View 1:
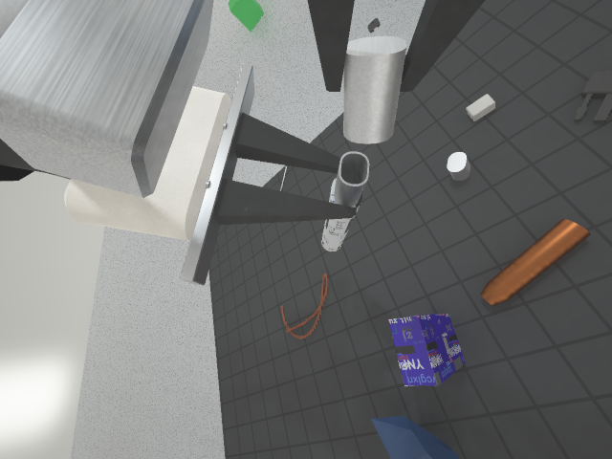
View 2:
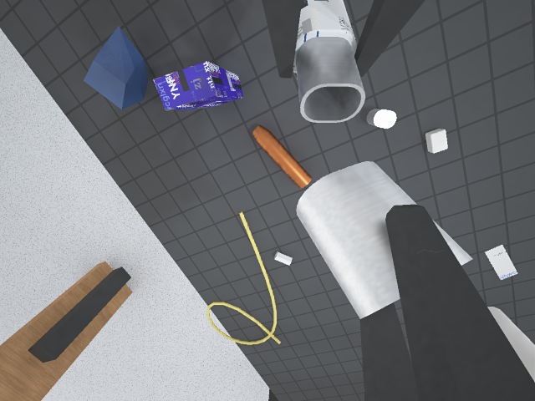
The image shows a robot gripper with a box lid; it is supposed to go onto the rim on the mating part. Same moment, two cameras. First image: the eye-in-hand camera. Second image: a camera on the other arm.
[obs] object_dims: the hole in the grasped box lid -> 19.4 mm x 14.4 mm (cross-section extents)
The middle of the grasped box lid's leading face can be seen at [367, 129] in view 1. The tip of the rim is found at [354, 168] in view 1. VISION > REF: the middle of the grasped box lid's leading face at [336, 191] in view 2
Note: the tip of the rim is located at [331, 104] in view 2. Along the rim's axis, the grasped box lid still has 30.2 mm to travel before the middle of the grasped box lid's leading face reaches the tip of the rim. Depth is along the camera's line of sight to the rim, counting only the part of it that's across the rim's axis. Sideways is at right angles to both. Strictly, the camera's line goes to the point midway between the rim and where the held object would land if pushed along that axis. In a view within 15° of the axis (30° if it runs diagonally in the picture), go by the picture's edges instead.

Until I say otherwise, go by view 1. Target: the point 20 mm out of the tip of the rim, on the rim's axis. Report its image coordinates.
[362, 140]
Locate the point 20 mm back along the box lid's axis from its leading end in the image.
[373, 64]
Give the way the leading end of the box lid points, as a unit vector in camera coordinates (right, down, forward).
[0.10, 0.68, 0.72]
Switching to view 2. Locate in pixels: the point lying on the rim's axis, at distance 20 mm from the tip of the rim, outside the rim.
[341, 157]
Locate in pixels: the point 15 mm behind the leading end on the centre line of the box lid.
[377, 244]
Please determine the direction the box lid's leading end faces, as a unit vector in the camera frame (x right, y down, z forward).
[-0.40, -0.74, 0.54]
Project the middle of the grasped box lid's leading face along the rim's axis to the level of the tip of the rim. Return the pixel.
[322, 104]
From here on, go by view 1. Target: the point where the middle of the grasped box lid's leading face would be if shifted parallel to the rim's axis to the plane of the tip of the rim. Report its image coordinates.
[353, 173]
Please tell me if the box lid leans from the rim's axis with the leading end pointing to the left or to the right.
Right
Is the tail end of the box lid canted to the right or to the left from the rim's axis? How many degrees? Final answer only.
Left, 12.6°
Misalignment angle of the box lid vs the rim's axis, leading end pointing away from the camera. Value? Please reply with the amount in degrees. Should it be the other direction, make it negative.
-21.9
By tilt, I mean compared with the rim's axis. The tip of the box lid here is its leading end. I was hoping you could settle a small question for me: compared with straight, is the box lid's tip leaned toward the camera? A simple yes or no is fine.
Yes
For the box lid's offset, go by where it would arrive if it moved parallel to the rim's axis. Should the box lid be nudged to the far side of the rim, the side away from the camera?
Yes
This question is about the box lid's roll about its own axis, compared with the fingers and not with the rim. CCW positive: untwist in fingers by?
+9.3°
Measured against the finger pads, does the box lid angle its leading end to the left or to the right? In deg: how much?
Right, 5.3°
